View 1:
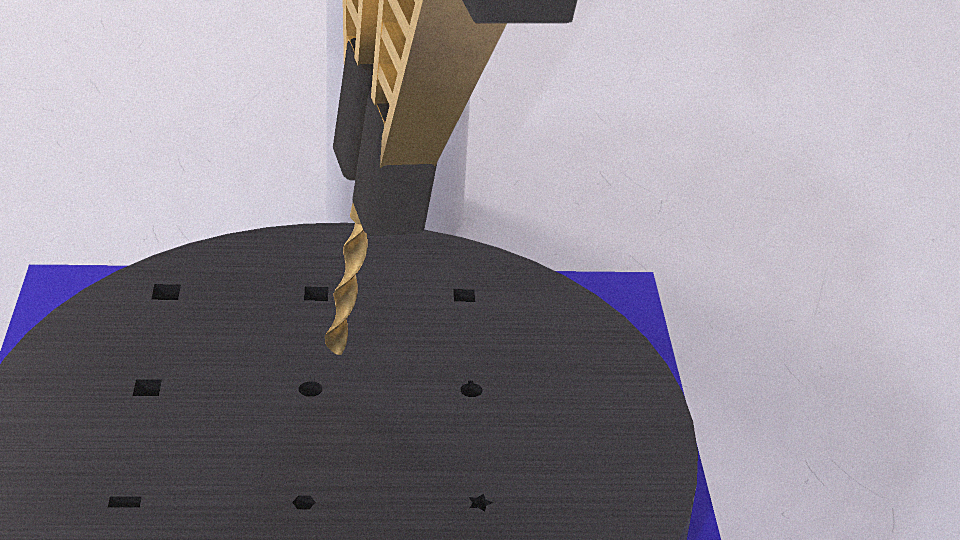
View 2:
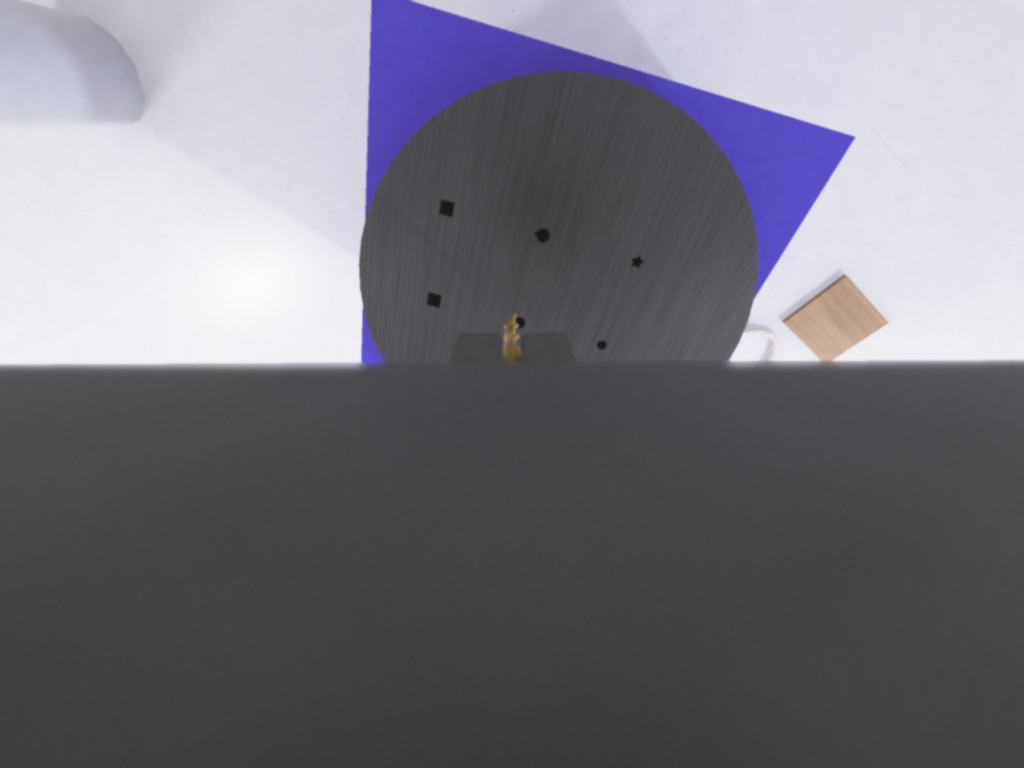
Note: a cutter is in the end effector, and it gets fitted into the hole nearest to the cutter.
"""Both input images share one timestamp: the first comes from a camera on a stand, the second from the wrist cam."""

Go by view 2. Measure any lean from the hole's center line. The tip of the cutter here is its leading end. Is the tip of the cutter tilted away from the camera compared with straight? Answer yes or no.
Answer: yes
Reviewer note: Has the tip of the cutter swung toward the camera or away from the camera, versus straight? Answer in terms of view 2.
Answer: The tip has swung 9° away from the camera.
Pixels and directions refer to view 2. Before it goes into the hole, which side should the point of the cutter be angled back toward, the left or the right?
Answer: It should be angled back toward the right.
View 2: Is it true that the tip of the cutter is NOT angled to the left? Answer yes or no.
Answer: no
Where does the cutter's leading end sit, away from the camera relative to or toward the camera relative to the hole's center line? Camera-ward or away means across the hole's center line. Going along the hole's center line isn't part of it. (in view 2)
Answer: toward
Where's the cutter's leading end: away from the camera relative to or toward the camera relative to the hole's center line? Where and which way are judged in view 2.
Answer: toward
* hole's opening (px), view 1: (310, 388)
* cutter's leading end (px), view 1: (333, 348)
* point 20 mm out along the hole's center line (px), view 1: (309, 303)
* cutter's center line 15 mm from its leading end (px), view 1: (346, 287)
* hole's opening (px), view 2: (518, 322)
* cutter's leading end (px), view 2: (511, 318)
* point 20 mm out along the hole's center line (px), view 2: (513, 349)
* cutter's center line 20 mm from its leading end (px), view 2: (511, 336)
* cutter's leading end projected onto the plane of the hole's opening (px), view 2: (513, 309)
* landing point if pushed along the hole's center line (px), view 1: (333, 378)
